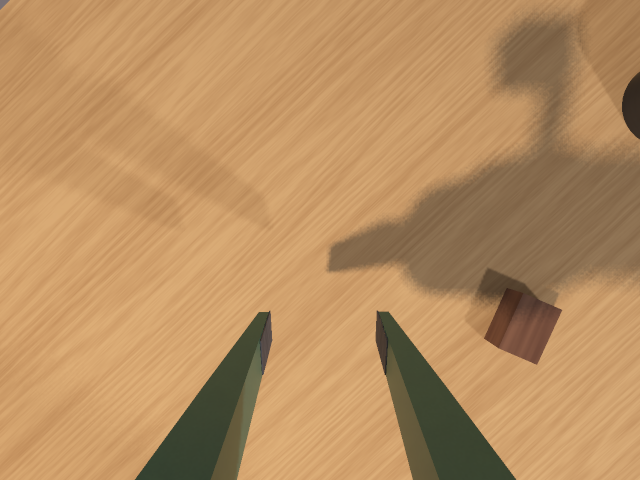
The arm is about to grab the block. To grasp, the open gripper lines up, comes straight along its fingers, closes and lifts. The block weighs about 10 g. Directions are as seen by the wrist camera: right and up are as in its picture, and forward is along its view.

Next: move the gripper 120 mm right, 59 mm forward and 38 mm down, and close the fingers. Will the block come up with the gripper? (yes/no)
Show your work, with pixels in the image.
Open fingertips: (471, 360) and (546, 360)
Their height above the table: 7 mm
Way in: clear.
The fingers overlap it by 10 mm from their tips.
They meet a corner or a slope.
That's too steep for friction to hold.
Answer: no

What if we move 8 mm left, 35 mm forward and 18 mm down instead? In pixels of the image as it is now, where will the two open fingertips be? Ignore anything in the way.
(265, 340) and (350, 340)

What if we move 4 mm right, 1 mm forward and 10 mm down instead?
(281, 347) and (385, 347)
